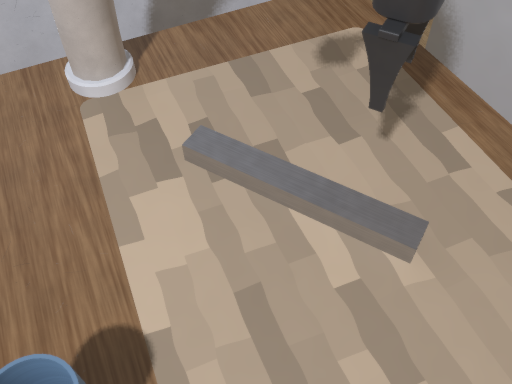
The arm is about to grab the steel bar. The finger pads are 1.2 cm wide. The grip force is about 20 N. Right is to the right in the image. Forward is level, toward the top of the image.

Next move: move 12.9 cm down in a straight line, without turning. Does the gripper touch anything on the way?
Yes.
